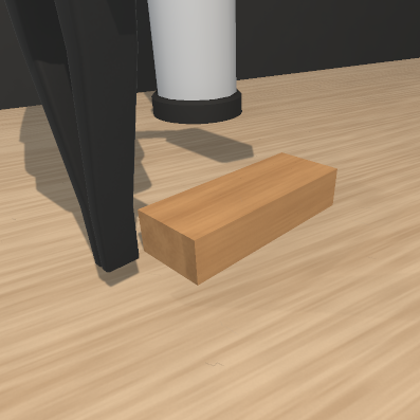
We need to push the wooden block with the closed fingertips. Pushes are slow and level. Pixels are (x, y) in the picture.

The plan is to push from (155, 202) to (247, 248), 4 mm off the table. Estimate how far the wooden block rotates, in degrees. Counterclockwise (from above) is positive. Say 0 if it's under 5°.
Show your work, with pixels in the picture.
In the picture, it goes mostly right.
The center of mass is at (247, 207). Projected to the push's height, it's at (247, 218).
The push's line passes below the center of mass.
Pushing right, below the center of mass, turns it counterclockwise.
Answer: 43
